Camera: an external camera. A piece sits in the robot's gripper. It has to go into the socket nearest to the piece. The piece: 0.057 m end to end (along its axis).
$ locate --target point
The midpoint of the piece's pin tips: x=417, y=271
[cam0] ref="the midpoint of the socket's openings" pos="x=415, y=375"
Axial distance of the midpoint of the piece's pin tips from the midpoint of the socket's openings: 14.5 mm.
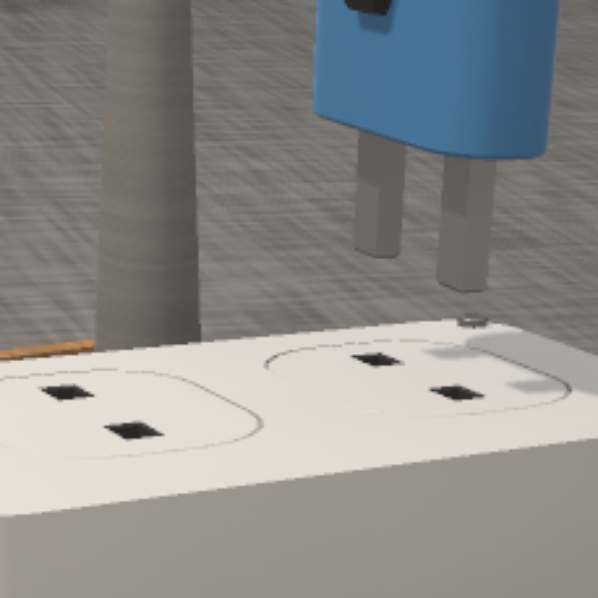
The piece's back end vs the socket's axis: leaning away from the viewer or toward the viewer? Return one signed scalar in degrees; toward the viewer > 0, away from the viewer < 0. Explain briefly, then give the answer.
If it were straight, the piece would be seen about 80° from end-on
It's seen about 79° from end-on
Its back end leans 80 - 79 = 1° toward the viewer, so its tip points away from the viewer
=> 1

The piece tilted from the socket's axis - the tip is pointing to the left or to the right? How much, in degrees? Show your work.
Tip at x=417, y=271
30 mm back along its center line: x=432, y=39
If it were straight, that would be at x=422, y=38
The difference has a component of 10.1 px to the right
At about 7.63 px/mm, that's 10.1 / 7.63 = 1.3 mm
Its back end leans asin(1.3 / 30) = 2° that way, so its tip points to the left
=> 2° left

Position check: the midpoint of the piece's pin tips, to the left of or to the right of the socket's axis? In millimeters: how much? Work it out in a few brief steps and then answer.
Tip at x=417, y=271, socket at x=415, y=375
Gap along the axis ≈ 14.5 mm
Pushed straight in, it lands at x=415, y=375
Its miss has a component of 0.7 px to the left
Scale that way ≈ 7.14 px/mm
Offset = 0.7 / 7.14 = 0.1 mm
=> 0.1 mm left

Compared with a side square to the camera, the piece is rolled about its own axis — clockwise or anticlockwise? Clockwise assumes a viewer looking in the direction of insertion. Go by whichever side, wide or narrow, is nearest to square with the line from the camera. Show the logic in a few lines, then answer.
Across its tip, its midline runs from x=404, y=271 to x=429, y=270
Square to the camera, that would run from x=402, y=269 to x=431, y=272
So it's rolled about 33° anticlockwise
=> anticlockwise
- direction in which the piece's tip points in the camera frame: [-0.08, 0.90, 0.43]
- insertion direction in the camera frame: [-0.03, 0.91, 0.42]
